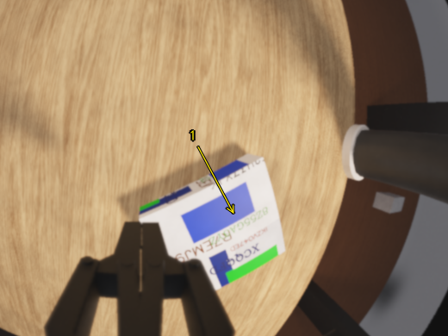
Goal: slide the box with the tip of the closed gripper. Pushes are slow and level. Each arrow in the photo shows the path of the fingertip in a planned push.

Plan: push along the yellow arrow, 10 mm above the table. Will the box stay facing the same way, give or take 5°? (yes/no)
no

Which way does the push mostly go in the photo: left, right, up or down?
down

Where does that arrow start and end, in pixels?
From (198, 146) to (233, 212)
